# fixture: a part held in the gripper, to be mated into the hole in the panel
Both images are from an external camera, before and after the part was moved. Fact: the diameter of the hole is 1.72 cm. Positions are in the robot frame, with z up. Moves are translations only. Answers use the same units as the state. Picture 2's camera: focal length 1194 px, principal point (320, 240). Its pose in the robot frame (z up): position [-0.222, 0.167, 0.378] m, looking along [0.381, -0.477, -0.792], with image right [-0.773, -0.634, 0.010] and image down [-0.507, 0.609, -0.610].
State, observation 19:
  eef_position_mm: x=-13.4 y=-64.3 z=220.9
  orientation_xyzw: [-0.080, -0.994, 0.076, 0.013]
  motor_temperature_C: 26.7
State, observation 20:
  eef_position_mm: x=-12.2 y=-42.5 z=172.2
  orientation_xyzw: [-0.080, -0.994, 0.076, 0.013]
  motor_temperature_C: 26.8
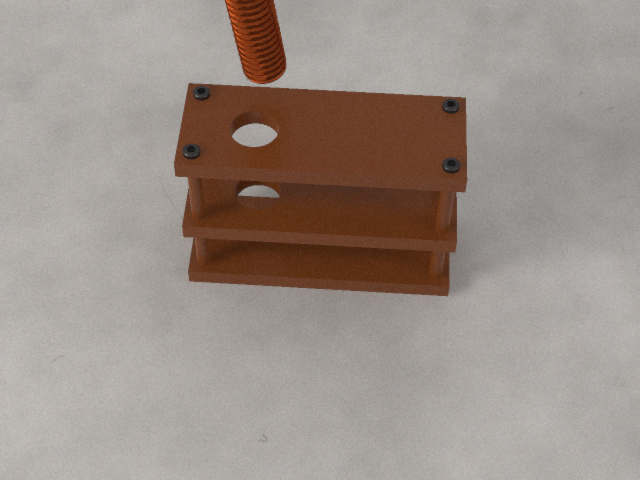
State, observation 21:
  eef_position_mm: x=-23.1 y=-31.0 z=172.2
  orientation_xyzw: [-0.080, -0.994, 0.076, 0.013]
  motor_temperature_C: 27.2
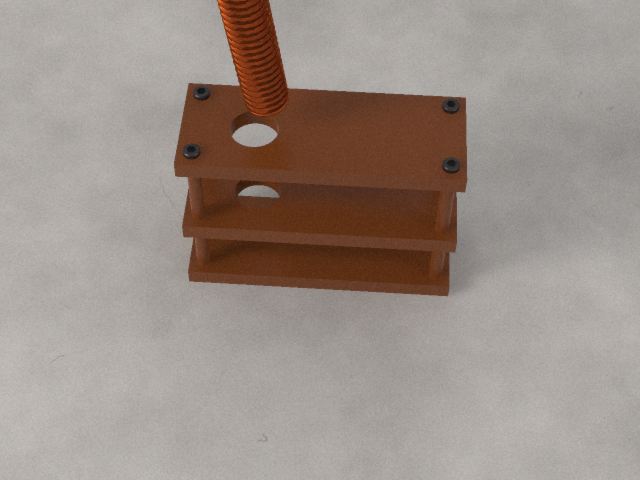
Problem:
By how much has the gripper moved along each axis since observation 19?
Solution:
x=-9.7 y=33.3 z=-48.7
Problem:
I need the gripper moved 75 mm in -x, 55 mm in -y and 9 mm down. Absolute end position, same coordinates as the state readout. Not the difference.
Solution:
x=-98.1 y=-86.0 z=163.2
